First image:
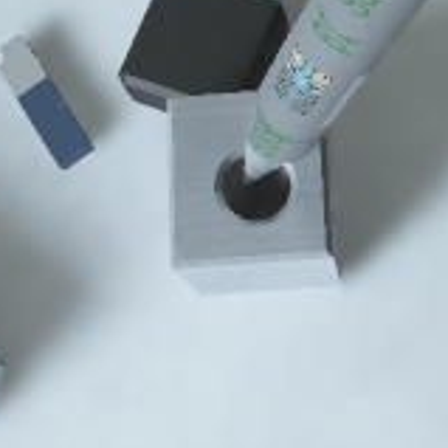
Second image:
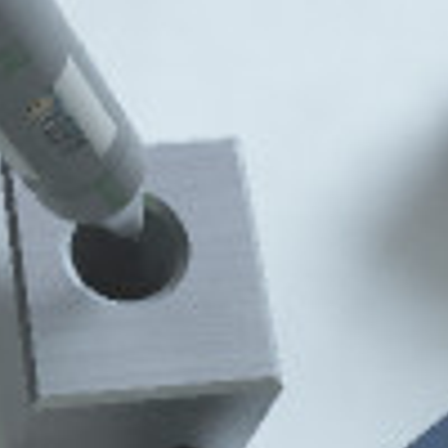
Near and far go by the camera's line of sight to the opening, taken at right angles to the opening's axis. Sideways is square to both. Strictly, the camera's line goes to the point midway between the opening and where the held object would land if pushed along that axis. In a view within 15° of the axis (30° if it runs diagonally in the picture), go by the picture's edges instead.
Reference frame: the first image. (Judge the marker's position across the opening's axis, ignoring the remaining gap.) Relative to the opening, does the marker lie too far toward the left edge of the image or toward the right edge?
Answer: It lies too far toward the left edge.

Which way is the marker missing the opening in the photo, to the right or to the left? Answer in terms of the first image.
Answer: It's missing it to the left.

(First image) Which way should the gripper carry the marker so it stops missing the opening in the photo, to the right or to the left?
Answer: It should carry it to the right.

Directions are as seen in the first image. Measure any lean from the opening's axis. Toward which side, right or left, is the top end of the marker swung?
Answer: right

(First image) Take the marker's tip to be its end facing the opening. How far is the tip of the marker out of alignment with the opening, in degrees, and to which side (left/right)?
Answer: 20 degrees, left
